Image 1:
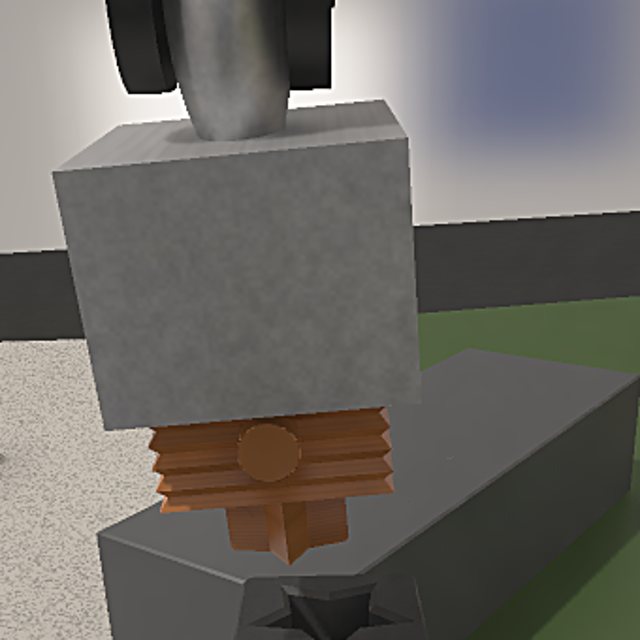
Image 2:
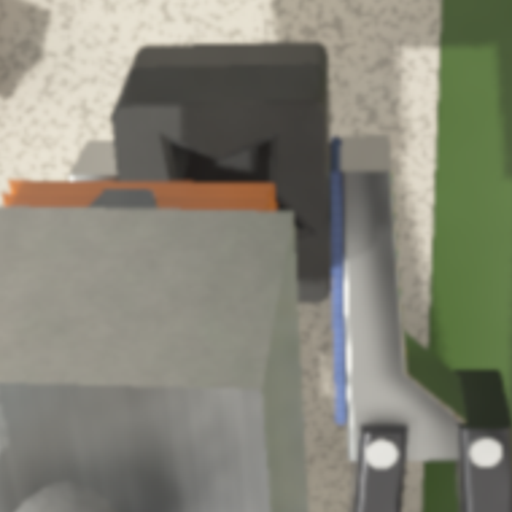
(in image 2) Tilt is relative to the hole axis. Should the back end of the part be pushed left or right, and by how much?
Right, 2°

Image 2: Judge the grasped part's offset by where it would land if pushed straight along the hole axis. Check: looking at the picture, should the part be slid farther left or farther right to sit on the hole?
Farther right

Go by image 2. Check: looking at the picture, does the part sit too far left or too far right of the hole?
Too far left

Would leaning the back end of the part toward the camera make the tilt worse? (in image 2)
No

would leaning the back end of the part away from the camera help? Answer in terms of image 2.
no
